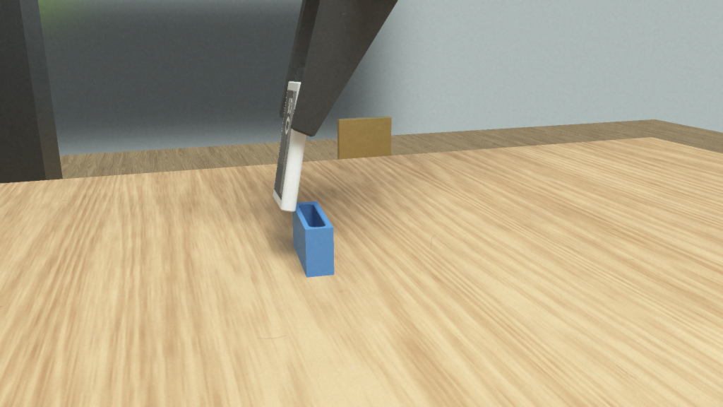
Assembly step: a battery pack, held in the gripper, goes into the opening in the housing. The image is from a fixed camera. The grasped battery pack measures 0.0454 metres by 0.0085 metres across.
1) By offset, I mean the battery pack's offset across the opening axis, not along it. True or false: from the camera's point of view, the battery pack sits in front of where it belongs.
False
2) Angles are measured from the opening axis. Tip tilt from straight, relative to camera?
6° toward the camera.
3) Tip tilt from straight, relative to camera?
6° toward the camera.
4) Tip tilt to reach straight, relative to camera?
6° away from the camera.
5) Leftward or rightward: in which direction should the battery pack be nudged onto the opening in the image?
Rightward
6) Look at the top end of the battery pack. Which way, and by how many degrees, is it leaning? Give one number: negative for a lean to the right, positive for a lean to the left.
-10°
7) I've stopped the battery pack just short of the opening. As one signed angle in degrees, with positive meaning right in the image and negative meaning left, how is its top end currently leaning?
10°
